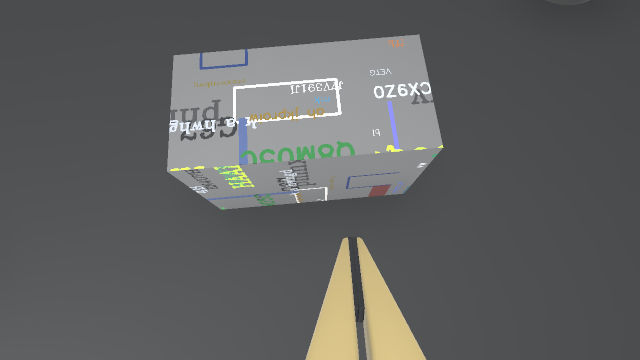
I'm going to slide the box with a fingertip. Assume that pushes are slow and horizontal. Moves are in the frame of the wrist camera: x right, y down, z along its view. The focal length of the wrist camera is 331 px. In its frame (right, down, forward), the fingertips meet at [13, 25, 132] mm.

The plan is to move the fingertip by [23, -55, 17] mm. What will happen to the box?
It slides, and turns counterclockwise by about 20° (seen from above).

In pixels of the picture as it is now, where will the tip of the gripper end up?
[400, 112]

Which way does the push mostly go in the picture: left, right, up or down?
up

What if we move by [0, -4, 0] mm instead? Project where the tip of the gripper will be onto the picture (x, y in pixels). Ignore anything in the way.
[351, 232]

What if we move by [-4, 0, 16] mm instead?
[340, 236]

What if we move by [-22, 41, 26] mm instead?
[300, 318]

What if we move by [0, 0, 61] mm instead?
[341, 223]

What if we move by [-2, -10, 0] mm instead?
[346, 219]

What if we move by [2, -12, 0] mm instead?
[357, 214]

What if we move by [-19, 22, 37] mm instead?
[307, 272]

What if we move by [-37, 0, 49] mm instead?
[275, 226]
